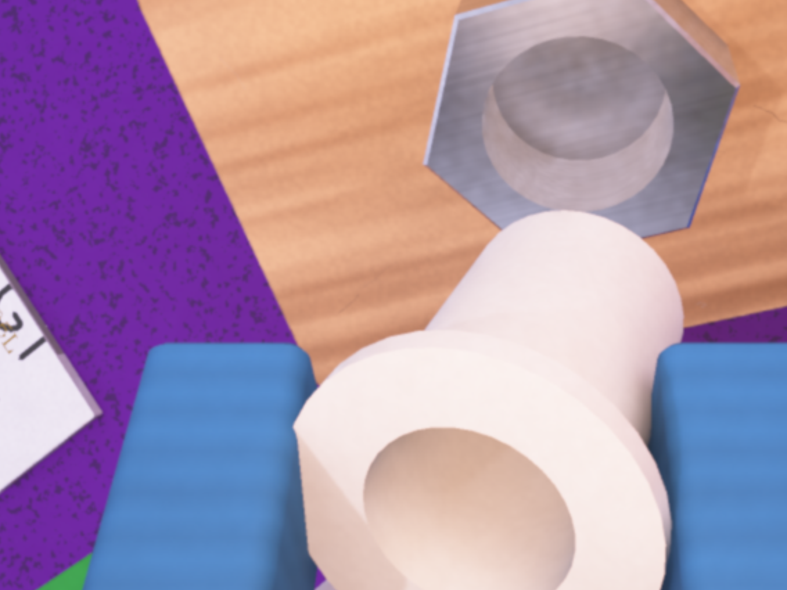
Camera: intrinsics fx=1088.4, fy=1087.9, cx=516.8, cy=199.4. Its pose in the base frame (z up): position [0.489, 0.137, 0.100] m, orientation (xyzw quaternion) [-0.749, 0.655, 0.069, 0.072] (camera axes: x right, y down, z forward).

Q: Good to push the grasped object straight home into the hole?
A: Not yet. Swing the grasped object's tail end 13 degrees to the right and 4 degrees further from the camera, pivoting on its leading end. Shift the grasped object 7.4 mm nearer to the camera. Then guide it straight in.
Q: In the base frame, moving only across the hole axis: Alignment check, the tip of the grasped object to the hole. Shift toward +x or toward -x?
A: +x
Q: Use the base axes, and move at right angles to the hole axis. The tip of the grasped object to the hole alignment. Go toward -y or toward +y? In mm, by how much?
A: +y, 0.5 mm
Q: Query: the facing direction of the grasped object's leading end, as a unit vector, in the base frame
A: [0.41, -0.05, -0.91]
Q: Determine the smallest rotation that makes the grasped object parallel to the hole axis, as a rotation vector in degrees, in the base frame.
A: [12, -3, 6]
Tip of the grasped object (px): [574, 310]
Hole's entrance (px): [577, 127]
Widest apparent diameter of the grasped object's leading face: 218 px
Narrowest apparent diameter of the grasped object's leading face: 184 px
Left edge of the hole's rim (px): [481, 124]
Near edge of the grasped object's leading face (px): [579, 212]
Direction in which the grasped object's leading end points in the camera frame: [0.29, -0.38, 0.88]
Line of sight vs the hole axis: 24 degrees
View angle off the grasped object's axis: 32 degrees
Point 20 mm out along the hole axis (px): [572, 229]
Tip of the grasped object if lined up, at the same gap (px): [572, 231]
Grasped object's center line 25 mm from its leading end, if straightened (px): [567, 535]
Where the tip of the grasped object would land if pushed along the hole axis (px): [578, 197]
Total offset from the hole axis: 7.4 mm
